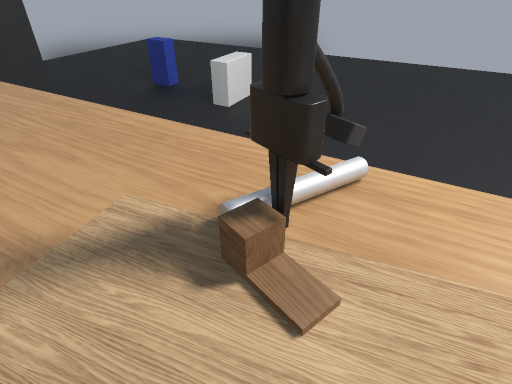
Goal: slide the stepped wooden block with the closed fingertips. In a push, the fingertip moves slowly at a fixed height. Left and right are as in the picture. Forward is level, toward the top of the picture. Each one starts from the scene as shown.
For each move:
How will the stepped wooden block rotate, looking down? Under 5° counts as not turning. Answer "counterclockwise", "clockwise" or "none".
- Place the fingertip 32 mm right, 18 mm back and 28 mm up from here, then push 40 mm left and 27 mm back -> none
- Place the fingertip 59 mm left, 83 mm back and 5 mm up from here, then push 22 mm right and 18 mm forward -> none
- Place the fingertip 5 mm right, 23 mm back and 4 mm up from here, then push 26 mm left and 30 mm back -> none
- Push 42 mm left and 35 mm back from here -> counterclockwise
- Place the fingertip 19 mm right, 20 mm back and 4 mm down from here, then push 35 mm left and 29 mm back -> none
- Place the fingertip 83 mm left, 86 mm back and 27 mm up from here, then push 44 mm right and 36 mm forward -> clockwise
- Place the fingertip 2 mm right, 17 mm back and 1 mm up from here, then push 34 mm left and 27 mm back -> counterclockwise
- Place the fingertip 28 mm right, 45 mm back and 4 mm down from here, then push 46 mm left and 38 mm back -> clockwise
